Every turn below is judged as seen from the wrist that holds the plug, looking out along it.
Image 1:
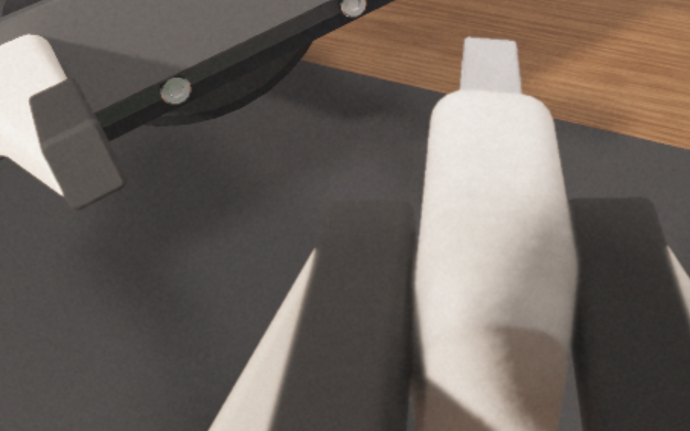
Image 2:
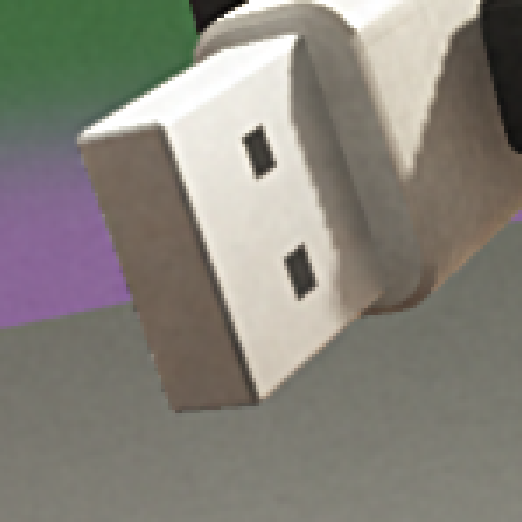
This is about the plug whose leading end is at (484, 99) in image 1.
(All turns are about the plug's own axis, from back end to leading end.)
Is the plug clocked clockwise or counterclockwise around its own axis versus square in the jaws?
Clockwise
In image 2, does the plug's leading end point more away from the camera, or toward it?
Toward
